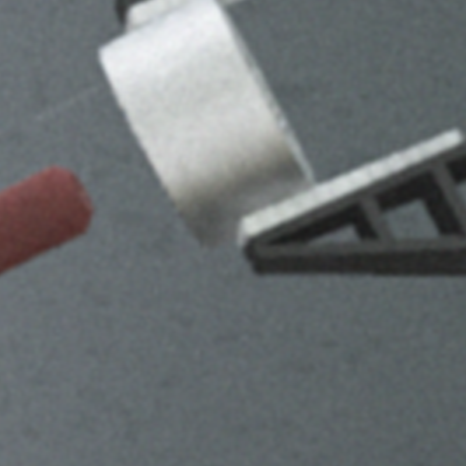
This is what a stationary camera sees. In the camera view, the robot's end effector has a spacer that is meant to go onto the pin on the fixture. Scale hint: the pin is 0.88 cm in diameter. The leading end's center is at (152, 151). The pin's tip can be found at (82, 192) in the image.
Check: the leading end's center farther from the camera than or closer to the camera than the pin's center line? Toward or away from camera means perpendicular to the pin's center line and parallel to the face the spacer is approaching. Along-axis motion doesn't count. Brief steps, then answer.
Leading end at (152, 151), pin at (82, 192)
Gap along the axis ≈ 8.2 mm
Pushed straight on, it lands at (88, 183)
Its miss has a component of 9.7 px farther from the camera
Scale that way ≈ 1.71 px/mm
Offset = 9.7 / 1.71 = 5.7 mm
Answer: farther

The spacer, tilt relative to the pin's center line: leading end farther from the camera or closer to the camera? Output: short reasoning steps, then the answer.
If it were straight, the spacer would be seen about 80° from end-on
It's seen about 86° from end-on
Its back end leans 86 - 80 = 6° farther from the camera, so its leading end points closer to the camera
Answer: closer

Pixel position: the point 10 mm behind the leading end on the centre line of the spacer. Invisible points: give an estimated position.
(232, 110)

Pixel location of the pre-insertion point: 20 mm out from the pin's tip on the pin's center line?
(242, 114)

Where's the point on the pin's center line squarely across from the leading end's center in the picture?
(147, 160)

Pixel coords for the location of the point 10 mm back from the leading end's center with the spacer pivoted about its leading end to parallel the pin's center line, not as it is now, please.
(232, 112)

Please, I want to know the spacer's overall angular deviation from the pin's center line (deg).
6°
